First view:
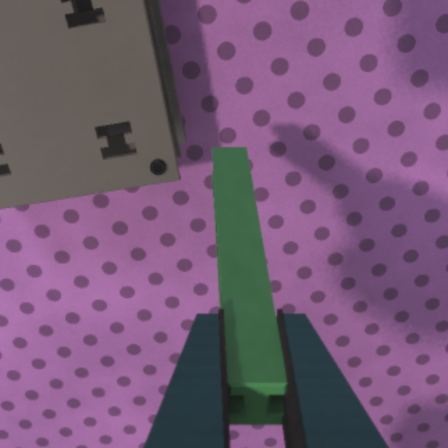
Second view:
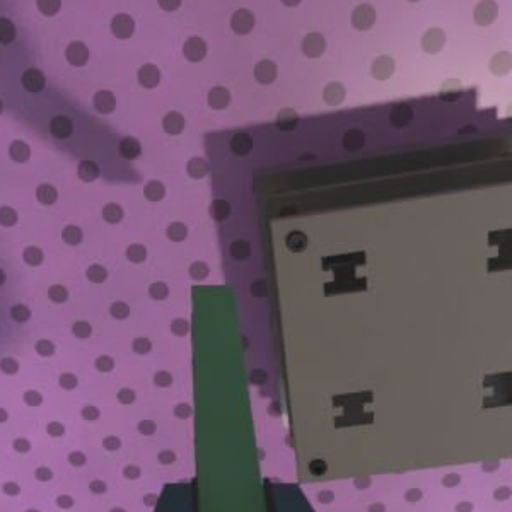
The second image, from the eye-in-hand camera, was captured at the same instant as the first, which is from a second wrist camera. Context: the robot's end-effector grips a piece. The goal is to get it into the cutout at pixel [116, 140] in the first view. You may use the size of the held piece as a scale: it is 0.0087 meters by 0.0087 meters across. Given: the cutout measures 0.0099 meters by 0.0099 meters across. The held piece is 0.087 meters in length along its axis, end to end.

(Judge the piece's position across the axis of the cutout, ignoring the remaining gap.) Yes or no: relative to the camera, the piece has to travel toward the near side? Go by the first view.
No
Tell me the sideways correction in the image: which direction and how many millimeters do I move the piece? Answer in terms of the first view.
Left, 30.5 mm
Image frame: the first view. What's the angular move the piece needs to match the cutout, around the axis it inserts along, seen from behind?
10 degrees counterclockwise
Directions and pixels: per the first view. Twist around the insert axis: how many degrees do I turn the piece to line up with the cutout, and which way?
10°, counterclockwise
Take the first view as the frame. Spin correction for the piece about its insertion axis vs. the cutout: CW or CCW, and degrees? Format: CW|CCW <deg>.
CCW 10
